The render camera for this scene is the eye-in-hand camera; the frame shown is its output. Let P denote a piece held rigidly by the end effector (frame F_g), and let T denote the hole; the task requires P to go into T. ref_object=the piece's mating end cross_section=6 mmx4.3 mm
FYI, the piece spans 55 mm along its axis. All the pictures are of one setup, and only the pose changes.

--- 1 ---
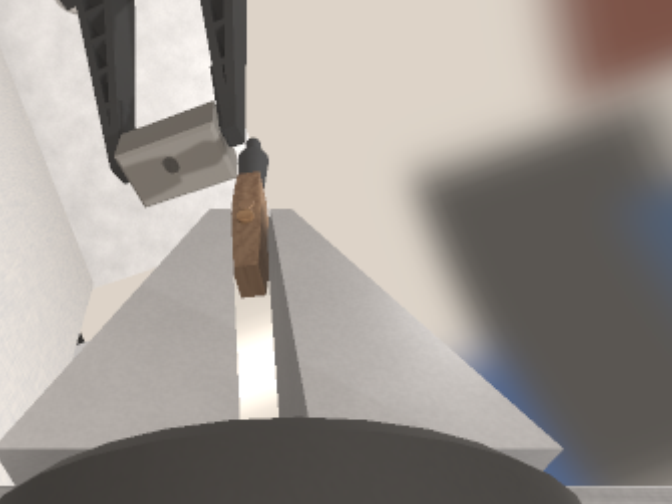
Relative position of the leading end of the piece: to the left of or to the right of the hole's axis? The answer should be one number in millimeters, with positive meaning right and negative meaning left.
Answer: 25.7
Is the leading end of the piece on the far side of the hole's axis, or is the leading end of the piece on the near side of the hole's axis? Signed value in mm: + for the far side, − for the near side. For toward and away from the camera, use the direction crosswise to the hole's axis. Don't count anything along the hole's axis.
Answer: -12.5
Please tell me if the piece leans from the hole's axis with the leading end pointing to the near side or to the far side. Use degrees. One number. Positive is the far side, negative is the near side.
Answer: -4
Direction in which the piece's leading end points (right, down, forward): [0.07, -0.69, 0.72]

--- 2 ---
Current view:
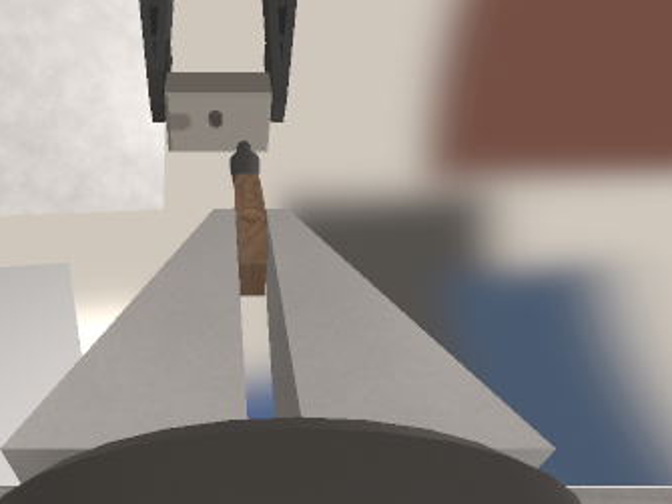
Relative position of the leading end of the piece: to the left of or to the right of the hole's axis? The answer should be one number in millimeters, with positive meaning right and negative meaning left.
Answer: 8.8
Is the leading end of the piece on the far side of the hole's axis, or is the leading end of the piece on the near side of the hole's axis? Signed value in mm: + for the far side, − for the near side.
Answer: 0.4
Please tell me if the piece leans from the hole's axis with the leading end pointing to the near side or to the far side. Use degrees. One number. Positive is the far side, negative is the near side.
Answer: 0
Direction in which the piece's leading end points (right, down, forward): [0.00, -0.67, 0.74]

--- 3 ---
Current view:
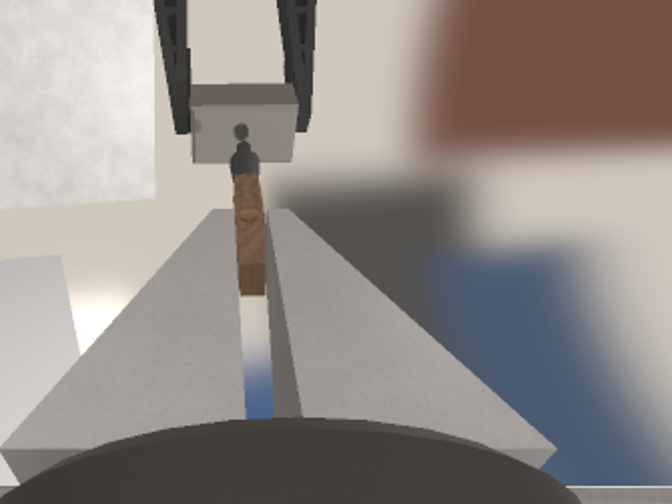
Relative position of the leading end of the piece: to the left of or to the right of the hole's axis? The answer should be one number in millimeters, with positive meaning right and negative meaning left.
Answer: 0.3
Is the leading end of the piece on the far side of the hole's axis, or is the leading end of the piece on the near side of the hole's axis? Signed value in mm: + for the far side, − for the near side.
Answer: -3.0
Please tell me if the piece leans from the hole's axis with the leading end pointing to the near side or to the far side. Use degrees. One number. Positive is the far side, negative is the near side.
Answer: 2
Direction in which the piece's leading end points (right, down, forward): [0.00, -0.67, 0.74]
